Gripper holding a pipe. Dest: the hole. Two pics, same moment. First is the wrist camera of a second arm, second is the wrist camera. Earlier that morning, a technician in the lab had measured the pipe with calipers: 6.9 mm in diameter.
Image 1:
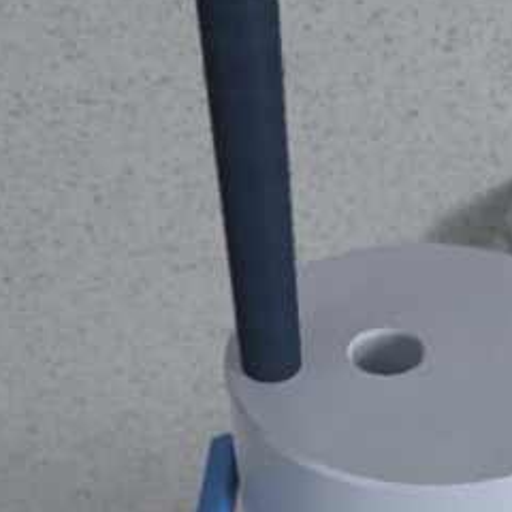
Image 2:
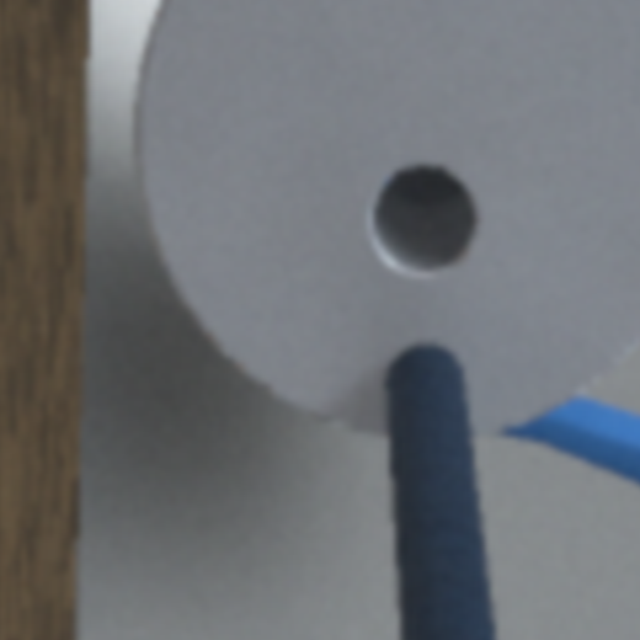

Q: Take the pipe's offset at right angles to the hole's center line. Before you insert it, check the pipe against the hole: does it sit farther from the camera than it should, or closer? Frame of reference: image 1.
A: Closer
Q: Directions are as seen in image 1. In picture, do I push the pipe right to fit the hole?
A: Yes
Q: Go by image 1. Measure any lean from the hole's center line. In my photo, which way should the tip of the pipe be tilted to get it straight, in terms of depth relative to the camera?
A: Toward the camera
